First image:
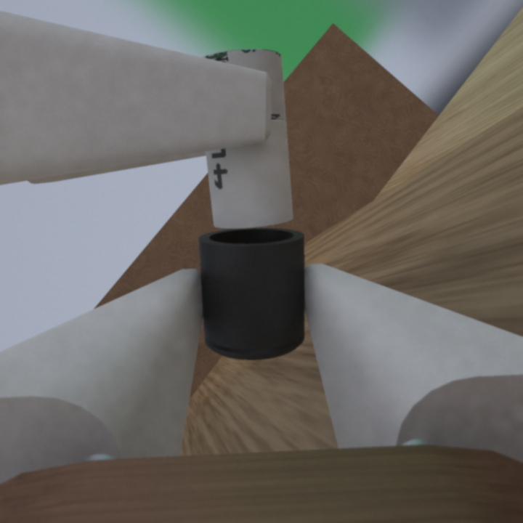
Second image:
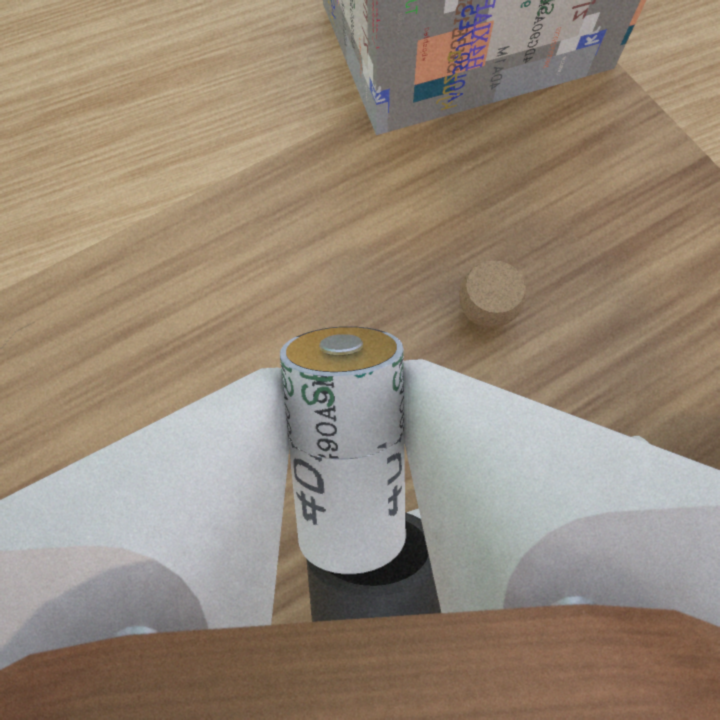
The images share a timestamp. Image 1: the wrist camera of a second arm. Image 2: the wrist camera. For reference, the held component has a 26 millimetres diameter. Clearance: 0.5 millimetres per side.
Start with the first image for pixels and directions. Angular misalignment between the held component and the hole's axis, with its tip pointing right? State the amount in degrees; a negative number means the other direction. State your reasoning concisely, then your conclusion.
Tip at (253, 222)
50 mm back along its center line: (238, 59)
If it were straight, that would be at (248, 58)
The difference has a component of 10.3 px left
At about 3.31 px/mm, that's 10.3 / 3.31 = 3.1 mm
Its tail end leans asin(3.1 / 50) = 4° that way, so its tip points right
Final answer: 4
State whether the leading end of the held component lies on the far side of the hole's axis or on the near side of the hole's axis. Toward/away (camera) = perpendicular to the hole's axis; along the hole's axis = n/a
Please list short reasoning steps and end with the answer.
The first image: tip at (253, 222), hole at (251, 235)
The second image: tip at (352, 536), hole at (374, 547)
Let g be the gap along the axis, d the offset away from the first image's camera, and s the offset to the right in the first image
s ≈ 0.8 mm
In the first image it looks 4.3 mm out along the axis: 0.99 g + 0.17 d = 4.3
In the second image it looks -5.3 mm across the axis (right is positive): -0.99 d - 0.11 s = -5.3
Solving: g = 3.4 mm, d = 5.3 mm
Final answer: far side
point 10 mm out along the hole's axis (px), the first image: (250, 204)
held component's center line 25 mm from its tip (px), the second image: (347, 448)
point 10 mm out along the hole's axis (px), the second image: (372, 512)
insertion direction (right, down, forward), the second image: [0.04, 0.93, 0.35]
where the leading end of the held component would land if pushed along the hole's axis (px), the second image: (352, 547)
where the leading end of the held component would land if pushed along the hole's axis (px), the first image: (253, 233)
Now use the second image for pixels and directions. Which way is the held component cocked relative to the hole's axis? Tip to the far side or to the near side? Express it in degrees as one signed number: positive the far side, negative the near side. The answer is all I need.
4
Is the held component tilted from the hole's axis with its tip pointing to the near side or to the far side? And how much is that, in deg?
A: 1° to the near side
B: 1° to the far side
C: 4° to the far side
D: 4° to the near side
C
